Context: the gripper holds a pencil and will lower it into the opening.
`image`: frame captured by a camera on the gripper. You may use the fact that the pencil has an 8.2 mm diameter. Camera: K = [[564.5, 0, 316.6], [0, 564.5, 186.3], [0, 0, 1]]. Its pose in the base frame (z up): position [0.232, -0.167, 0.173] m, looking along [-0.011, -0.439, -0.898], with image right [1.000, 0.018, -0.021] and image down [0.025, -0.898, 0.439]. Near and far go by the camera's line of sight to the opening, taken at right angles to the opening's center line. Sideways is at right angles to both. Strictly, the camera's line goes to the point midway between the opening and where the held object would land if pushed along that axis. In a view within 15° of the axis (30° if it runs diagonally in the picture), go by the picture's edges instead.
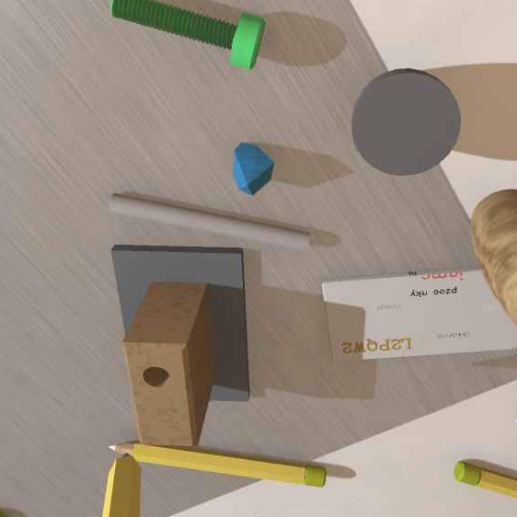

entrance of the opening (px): (156, 377)
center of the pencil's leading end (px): (126, 453)
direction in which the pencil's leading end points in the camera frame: [-0.29, 0.04, 0.96]

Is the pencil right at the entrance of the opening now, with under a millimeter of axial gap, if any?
no
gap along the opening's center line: 25 mm
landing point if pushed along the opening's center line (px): (151, 387)
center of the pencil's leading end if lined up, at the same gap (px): (131, 443)

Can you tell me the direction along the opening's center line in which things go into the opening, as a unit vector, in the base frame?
[0.00, 0.00, -1.00]

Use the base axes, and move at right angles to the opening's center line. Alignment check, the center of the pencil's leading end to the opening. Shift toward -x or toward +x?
+x

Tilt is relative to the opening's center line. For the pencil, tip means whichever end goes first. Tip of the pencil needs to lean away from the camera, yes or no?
No

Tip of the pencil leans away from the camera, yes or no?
Yes

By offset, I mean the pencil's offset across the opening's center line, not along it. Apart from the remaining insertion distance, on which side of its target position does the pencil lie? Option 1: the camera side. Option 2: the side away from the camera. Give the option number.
2

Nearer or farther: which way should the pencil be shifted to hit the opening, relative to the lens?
Nearer

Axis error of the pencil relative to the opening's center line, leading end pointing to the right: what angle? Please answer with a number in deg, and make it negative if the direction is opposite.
-6

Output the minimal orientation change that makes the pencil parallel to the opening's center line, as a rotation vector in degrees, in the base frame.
[28, -18, 0]
